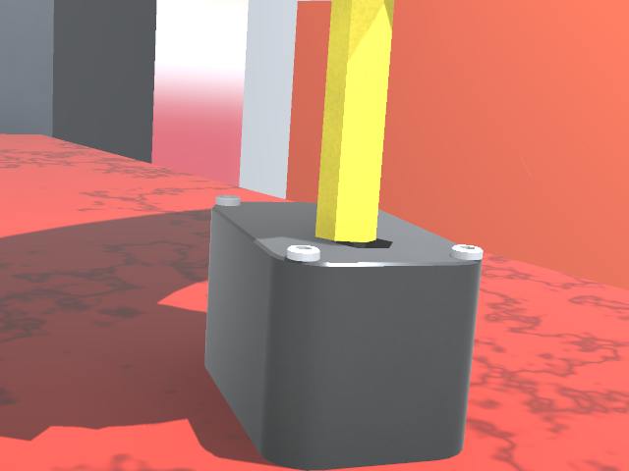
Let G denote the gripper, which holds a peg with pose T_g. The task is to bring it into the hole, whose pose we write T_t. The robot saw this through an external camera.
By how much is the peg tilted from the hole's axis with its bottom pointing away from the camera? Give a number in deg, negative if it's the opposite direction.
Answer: -4

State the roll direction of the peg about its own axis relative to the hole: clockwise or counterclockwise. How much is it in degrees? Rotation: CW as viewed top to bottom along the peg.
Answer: clockwise, 11°

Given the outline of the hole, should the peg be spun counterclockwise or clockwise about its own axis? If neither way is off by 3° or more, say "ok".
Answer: counterclockwise
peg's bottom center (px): [345, 238]
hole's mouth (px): [362, 241]
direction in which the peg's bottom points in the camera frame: [-0.07, 0.99, 0.11]
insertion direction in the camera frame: [-0.07, 0.98, 0.19]

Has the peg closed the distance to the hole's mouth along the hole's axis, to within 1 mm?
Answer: yes
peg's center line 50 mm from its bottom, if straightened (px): [361, 15]
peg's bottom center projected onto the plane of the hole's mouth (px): [345, 240]
